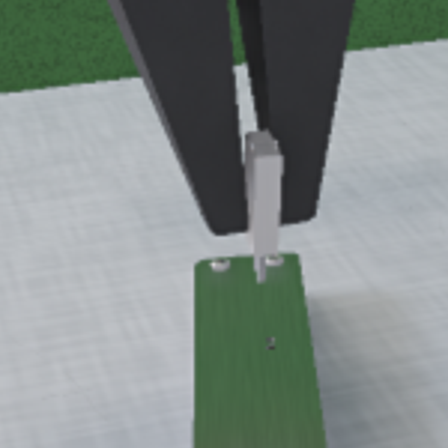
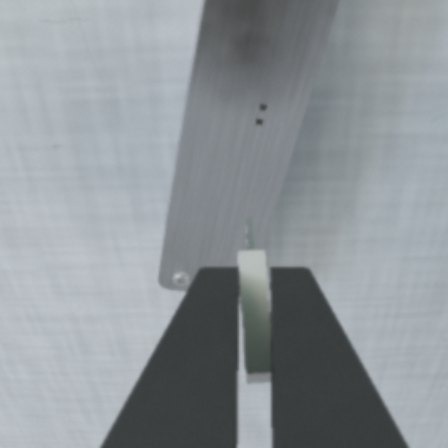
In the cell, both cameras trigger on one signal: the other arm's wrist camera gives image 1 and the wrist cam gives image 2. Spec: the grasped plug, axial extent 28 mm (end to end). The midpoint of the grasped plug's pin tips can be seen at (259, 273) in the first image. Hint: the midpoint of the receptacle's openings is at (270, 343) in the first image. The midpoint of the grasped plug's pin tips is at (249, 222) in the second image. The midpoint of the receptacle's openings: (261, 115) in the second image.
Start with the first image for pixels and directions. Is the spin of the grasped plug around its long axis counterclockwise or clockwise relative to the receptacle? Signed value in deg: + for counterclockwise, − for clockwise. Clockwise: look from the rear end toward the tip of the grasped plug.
11

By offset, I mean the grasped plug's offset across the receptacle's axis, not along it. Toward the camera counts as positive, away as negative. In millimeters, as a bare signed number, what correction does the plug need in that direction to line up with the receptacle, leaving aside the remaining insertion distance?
-9.6

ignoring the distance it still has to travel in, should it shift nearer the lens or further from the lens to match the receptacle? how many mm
further from the lens, 9.6 mm

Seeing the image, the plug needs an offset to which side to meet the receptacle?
The right

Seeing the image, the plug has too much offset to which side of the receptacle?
The left

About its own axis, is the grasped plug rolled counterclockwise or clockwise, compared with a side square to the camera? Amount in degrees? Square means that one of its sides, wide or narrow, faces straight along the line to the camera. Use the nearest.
Hard to tell from this view: somewhere between 13° clockwise and 42° counterclockwise. A closer look or another angle would help.

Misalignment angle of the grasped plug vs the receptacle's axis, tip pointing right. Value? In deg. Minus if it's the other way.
-6

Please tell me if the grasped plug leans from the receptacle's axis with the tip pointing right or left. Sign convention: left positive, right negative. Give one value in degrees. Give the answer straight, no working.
6

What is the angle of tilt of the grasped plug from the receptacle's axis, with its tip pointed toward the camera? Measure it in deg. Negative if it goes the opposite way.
-16

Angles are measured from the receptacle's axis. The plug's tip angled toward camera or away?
away
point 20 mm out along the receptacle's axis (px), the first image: (260, 245)
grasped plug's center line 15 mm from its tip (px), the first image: (261, 206)
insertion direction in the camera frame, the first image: [0.02, 0.91, 0.42]
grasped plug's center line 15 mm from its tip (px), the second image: (254, 302)
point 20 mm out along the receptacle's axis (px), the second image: (264, 191)
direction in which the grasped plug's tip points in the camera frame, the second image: [-0.06, -0.88, 0.48]
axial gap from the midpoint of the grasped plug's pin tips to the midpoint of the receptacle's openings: 18.4 mm
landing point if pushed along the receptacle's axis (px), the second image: (248, 152)
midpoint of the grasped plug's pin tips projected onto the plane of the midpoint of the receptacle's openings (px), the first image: (268, 365)
